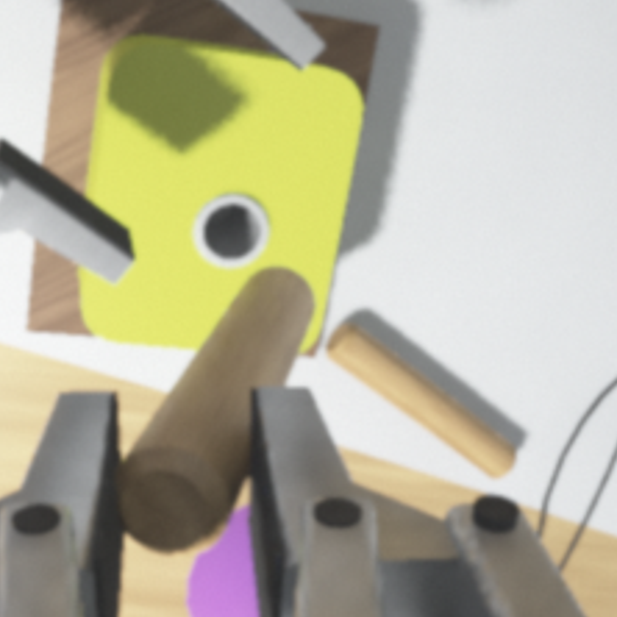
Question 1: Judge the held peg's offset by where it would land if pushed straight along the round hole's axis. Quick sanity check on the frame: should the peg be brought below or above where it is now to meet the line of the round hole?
Below
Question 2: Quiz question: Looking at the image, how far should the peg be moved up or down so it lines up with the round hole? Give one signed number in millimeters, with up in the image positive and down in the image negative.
-5.9 mm
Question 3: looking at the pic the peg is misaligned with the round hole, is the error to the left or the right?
to the left
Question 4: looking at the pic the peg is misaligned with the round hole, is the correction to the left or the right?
to the right
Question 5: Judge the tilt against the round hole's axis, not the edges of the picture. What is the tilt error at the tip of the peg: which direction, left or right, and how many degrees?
Right, 21°
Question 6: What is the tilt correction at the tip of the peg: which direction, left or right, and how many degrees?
Left, 21°
